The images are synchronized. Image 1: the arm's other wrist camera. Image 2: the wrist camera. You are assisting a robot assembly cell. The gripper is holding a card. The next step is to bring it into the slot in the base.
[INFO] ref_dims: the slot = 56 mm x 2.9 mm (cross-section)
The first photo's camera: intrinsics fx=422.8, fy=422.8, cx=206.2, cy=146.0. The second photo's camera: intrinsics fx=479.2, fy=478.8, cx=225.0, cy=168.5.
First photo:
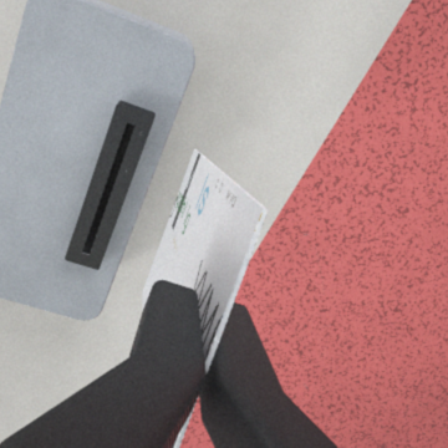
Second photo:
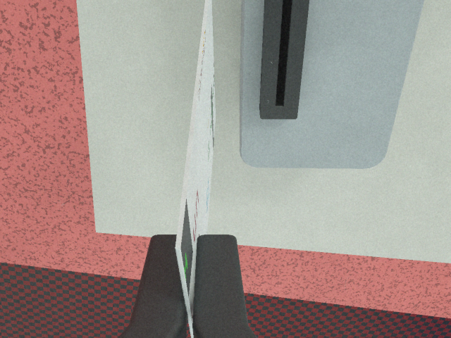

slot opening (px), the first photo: (107, 192)
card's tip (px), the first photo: (169, 221)
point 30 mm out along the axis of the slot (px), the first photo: (90, 231)
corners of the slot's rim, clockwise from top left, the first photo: (127, 123), (134, 125), (89, 254), (82, 252)
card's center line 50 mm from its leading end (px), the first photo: (182, 278)
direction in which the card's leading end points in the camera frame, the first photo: [-0.15, -0.10, 0.98]
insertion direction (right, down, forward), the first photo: [-0.05, -0.30, 0.95]
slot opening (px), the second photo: (284, 34)
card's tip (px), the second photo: (212, 57)
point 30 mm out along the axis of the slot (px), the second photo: (293, 73)
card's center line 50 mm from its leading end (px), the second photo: (201, 179)
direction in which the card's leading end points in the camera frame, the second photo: [0.04, -0.77, 0.63]
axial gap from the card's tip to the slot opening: 12 mm
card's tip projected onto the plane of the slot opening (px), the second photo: (213, 42)
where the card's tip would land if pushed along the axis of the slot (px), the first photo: (170, 205)
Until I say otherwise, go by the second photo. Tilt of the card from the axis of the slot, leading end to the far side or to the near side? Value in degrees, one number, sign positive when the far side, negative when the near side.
-13
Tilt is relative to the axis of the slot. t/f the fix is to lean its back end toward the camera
true
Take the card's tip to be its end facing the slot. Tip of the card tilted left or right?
Right
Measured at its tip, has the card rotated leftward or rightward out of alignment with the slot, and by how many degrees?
Rightward, 2°
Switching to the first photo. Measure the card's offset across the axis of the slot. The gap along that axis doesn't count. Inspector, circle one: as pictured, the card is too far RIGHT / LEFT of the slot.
Right
